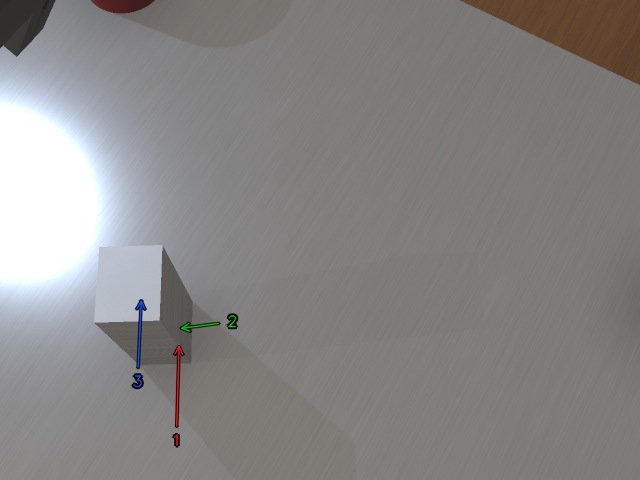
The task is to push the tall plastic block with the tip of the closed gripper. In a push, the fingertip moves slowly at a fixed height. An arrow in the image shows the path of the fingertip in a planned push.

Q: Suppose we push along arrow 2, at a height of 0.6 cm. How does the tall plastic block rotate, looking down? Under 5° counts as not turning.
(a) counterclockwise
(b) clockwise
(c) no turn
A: c
